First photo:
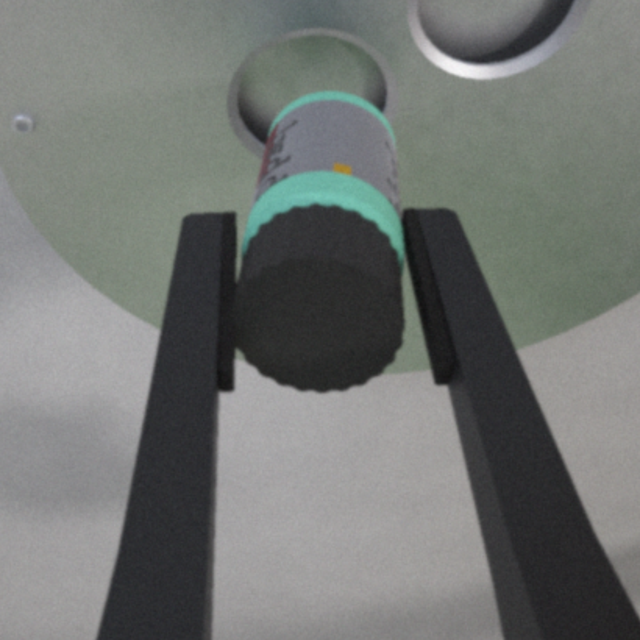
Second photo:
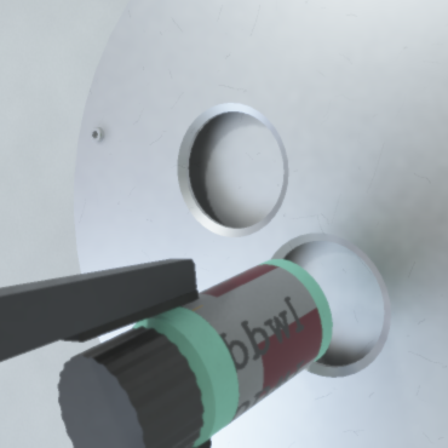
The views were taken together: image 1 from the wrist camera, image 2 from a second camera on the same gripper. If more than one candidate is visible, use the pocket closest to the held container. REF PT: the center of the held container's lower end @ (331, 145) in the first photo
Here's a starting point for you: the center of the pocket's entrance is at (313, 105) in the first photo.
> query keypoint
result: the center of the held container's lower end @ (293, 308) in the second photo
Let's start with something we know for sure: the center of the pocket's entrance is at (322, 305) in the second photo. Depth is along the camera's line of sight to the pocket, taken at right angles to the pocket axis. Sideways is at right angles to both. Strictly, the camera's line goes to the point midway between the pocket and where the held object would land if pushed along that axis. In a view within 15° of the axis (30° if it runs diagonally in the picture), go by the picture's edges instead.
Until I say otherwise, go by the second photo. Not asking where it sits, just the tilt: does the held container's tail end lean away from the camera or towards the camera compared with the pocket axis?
Away
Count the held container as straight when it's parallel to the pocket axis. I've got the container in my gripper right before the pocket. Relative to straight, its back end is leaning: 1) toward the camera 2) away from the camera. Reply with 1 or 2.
2
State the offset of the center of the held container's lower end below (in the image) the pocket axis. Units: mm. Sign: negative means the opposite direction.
-2
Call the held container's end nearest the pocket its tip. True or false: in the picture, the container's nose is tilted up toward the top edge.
True
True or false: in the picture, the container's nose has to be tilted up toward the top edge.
False
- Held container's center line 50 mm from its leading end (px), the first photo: (316, 328)
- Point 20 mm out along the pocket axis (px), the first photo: (320, 168)
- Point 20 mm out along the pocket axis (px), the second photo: (279, 327)
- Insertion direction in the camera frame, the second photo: [0.49, -0.03, 0.87]
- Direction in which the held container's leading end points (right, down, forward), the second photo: [0.61, -0.18, 0.77]
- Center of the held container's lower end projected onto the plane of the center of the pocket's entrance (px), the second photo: (320, 294)
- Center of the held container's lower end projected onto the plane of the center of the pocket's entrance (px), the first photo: (325, 104)
